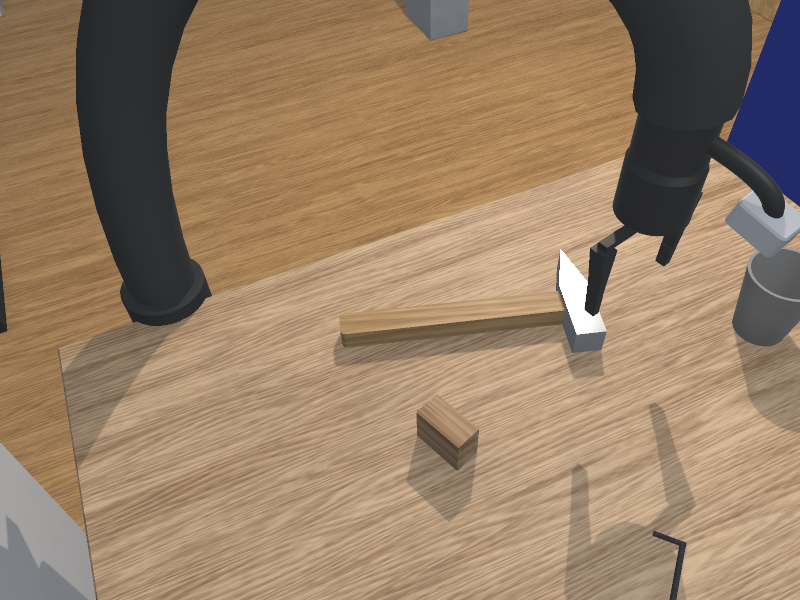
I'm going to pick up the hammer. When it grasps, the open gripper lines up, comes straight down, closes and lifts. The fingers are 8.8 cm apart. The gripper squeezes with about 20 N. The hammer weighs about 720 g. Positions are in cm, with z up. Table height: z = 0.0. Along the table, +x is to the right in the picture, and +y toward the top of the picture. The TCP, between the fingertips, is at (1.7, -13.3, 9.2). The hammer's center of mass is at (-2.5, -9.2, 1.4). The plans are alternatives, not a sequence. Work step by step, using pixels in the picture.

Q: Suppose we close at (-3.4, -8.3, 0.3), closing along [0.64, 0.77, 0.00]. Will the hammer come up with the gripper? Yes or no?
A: Open fingertips: (527, 335) and (572, 285)
Their height above the table: 0.3 cm
Way in: a finger hits the hammer at (573, 265).
Answer: No

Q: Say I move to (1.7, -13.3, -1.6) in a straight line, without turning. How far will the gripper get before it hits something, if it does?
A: Path of the gripper's tip: (627, 286) to (605, 357)
Height above the table: 9.2 cm to -1.6 cm
After 9.4 cm, a finger hits the table at (580, 375).
Answer: About 9.4 cm
